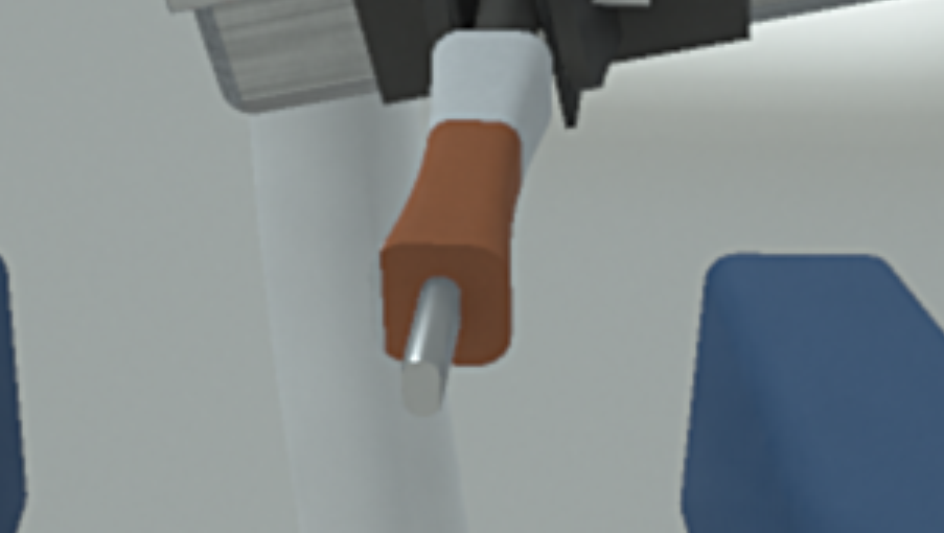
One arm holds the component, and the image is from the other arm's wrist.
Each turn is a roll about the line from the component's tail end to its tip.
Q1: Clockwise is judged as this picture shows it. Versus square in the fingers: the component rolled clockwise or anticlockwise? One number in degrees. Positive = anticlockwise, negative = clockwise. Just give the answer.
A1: -12
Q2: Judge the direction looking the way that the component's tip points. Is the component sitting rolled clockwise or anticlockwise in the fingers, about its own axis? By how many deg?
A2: Anticlockwise, 12 deg
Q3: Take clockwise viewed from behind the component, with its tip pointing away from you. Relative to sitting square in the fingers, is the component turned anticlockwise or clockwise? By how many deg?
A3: Anticlockwise, 12 deg
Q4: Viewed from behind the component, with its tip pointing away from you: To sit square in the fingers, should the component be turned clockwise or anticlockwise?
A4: Clockwise
